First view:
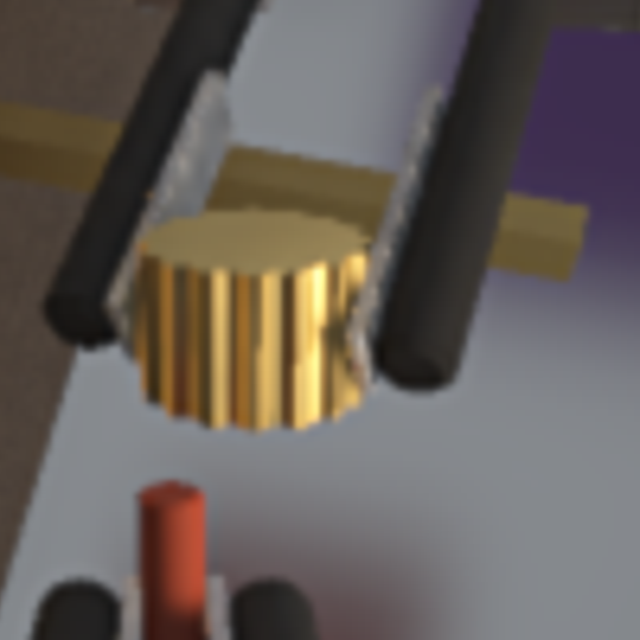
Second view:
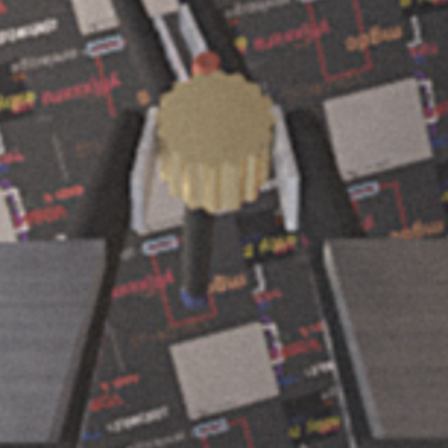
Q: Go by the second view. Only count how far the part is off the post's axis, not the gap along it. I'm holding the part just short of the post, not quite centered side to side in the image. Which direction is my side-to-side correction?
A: Leftward.
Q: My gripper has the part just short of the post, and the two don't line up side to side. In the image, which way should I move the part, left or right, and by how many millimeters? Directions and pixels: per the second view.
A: Left, 3.4 mm
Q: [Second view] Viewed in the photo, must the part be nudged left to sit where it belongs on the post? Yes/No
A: Yes
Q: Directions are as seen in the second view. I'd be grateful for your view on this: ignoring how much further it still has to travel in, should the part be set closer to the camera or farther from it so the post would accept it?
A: farther
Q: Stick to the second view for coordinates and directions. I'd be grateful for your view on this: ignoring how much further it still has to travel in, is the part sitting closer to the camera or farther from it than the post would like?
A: closer
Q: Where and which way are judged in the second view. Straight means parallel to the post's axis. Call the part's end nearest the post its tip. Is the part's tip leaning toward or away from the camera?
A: It's leaning toward the camera.
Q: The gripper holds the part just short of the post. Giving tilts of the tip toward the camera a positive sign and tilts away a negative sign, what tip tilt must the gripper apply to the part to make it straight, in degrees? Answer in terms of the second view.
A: -3°
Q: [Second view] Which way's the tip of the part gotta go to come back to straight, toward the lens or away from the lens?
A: Away
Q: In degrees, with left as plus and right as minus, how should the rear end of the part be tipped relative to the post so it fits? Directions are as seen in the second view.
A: -2°
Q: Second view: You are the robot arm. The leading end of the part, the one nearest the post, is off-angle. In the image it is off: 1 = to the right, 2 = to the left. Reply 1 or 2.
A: 1
